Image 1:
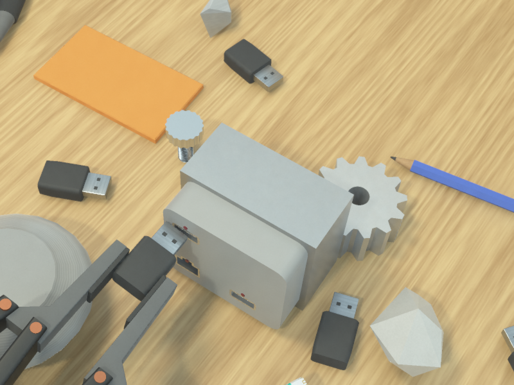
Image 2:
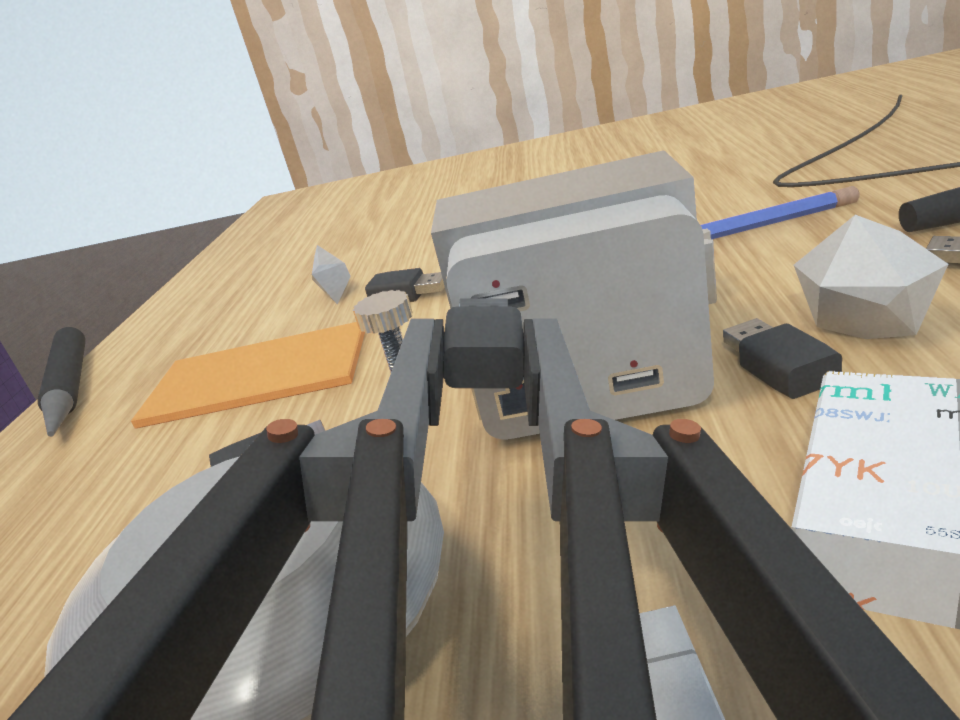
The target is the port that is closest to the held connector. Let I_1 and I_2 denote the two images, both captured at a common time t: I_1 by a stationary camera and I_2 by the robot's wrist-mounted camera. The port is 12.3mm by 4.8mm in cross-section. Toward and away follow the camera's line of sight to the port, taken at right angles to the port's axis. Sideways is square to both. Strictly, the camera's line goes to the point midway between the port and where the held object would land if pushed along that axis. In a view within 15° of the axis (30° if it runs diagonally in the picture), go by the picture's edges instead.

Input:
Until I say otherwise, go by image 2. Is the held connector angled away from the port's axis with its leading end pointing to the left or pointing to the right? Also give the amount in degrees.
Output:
0 degrees

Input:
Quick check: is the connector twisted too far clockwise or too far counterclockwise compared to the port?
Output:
clockwise

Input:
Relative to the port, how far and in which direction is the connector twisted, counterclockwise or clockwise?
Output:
It's twisted 12° clockwise.

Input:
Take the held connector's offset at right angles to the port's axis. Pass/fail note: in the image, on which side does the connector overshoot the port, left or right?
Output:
Left

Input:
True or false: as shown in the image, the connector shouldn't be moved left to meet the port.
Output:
True

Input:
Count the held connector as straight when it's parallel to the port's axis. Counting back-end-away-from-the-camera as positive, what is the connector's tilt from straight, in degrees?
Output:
-2 degrees

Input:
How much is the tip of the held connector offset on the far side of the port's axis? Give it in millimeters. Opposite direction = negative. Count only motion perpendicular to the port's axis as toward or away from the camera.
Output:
0.3
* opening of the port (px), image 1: (185, 233)
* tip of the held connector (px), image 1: (176, 230)
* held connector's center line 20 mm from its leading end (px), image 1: (148, 263)
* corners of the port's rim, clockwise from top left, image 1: (174, 224), (197, 237), (197, 243), (174, 229)
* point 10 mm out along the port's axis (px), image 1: (172, 250)
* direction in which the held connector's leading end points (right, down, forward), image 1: [0.54, -0.67, 0.51]
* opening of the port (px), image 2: (500, 302)
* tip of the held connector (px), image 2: (483, 306)
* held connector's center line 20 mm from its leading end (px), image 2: (483, 340)
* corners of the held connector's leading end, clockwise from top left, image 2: (459, 298), (507, 298), (507, 314), (459, 314)
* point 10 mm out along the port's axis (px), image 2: (501, 319)
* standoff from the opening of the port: 1.2 mm
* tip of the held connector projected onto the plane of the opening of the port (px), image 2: (483, 304)
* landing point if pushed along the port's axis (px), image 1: (178, 228)

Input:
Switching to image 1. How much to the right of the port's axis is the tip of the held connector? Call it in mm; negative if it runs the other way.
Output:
-4.0

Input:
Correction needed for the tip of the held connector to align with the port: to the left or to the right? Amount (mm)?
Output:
4.0 mm right
